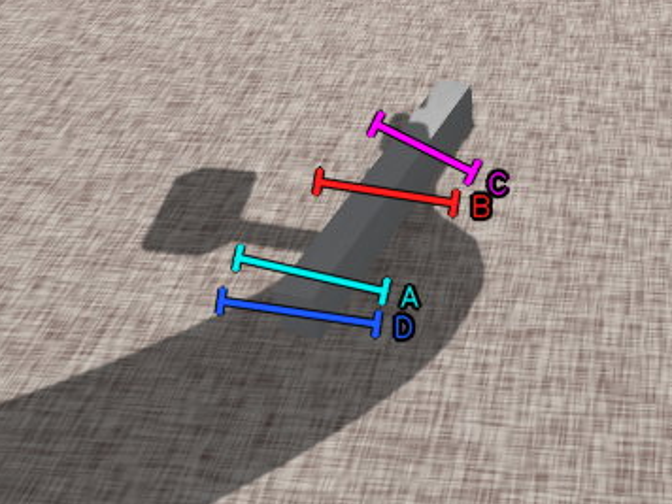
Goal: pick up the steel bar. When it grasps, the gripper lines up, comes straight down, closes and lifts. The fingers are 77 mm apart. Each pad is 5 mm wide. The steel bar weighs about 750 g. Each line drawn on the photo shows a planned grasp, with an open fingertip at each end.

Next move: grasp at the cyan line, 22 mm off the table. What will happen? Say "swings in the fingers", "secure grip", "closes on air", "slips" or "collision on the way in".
swings in the fingers
